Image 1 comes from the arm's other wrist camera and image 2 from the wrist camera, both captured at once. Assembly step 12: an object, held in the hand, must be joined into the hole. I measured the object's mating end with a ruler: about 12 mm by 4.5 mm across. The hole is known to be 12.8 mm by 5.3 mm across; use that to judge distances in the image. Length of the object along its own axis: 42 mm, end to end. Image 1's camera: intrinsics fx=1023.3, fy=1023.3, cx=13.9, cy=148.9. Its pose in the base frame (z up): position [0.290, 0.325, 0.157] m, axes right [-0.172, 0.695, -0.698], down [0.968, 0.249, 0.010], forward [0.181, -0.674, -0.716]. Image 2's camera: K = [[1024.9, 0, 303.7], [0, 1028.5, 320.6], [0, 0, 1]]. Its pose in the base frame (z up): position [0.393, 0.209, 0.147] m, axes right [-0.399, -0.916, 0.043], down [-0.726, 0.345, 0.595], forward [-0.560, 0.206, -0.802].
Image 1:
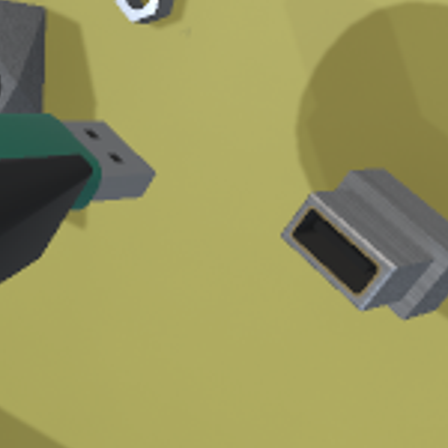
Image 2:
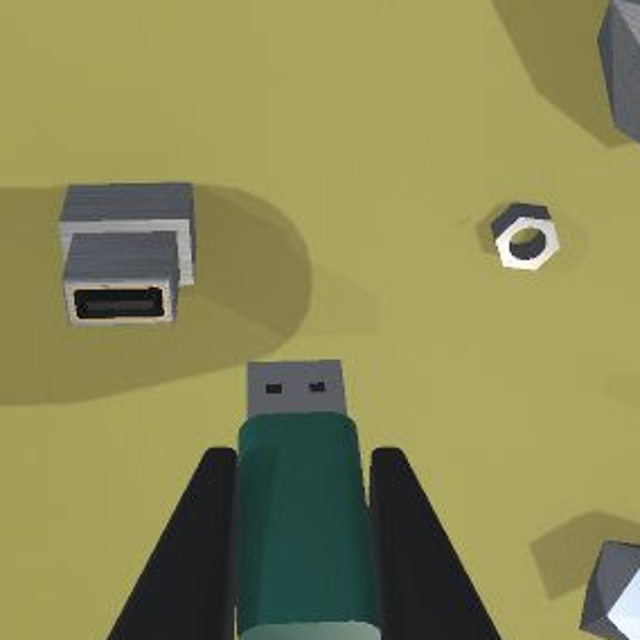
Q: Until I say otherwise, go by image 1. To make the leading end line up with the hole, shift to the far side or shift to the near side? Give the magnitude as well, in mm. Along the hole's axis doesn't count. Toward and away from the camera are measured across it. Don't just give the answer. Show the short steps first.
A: Image 1: leading end at (122, 158), hole at (334, 251)
Image 2: leading end at (294, 373), hole at (119, 303)
Let g be the gap along the axis, d the offset away from image 1's camera, and s the offset downward in image 1
s ≈ -15.4 mm
In image 1 it looks 25.0 mm out along the axis: 0.46 g + 0.88 d + 0.1 s = 25.0
In image 2 it looks 5.1 mm out along the axis: 0.59 g - 0.69 d - 0.42 s = 5.1
Solving: g = 20.5 mm, d = 19.5 mm
Answer: 19.5 mm to the near side

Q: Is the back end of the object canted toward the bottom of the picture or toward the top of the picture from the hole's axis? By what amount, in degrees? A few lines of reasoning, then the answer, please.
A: Leading end at (122, 158)
10 mm back along its center line: (74, 160)
If it were straight, that would be at (75, 159)
The difference has a component of 0.9 px toward the bottom of the picture
At about 7.58 px/mm, that's 0.9 / 7.58 = 0.1 mm
Its back end leans asin(0.1 / 10) = 1° that way, so its leading end points toward the top of the picture
Answer: 1° down
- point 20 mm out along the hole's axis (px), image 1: (258, 264)
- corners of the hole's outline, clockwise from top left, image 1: (311, 207), (380, 268), (357, 296), (290, 235)
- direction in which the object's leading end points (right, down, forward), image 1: [0.71, -0.02, 0.71]
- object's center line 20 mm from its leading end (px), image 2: (300, 484)
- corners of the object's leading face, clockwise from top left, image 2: (246, 361), (341, 358), (340, 385), (247, 388)
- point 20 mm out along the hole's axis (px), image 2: (103, 393)
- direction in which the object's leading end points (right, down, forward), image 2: [-0.04, -0.58, 0.81]
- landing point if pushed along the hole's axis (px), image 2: (289, 283)
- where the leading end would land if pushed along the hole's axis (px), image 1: (205, 156)

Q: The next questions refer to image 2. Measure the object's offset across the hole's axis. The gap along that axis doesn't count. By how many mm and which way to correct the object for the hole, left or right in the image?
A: 24.2 mm left

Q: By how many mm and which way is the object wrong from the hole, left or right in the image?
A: 24.2 mm right

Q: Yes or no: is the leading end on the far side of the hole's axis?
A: no

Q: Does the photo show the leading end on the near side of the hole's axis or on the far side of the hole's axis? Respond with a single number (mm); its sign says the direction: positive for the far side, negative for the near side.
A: -5.3
